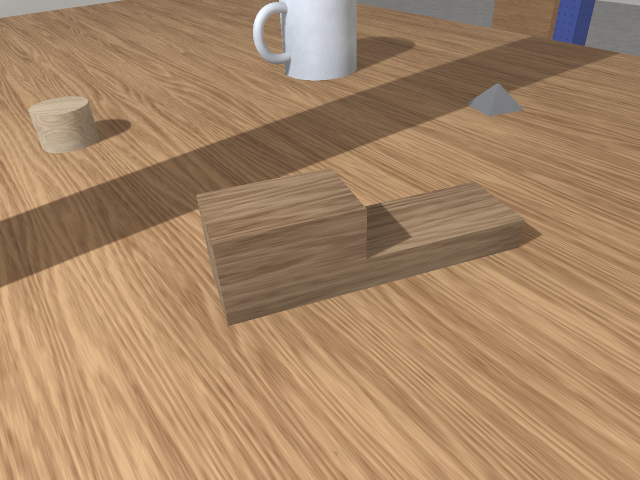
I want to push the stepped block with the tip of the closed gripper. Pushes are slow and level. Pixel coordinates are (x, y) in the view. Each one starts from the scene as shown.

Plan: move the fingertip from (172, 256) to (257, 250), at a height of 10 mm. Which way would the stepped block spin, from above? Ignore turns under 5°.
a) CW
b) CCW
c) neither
c

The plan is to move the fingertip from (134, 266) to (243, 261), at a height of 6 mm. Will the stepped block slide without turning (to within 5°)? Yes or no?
Yes

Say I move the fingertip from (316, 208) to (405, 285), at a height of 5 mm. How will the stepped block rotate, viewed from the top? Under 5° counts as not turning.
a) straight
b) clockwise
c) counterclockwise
b

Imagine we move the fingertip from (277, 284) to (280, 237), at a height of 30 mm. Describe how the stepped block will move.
It slides, and turns clockwise by about 15° (seen from above).

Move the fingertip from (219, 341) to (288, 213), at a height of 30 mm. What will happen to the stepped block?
It slides, and turns clockwise by about 30° (seen from above).

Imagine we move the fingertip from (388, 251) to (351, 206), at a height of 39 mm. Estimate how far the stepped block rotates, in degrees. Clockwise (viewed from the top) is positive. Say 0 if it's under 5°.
-14

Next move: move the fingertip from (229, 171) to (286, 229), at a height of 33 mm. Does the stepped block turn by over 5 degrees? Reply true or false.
true

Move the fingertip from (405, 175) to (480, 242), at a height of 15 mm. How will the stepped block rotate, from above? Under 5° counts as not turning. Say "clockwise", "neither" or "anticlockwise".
clockwise

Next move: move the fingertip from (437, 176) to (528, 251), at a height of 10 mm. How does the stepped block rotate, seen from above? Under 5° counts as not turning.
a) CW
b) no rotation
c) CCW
a

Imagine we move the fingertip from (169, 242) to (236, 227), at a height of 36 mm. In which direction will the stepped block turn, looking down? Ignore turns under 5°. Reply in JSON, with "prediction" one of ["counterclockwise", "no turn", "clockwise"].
{"prediction": "no turn"}

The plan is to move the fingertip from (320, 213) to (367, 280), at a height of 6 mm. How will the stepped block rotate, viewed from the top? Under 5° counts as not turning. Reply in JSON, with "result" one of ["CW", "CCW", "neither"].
{"result": "CW"}
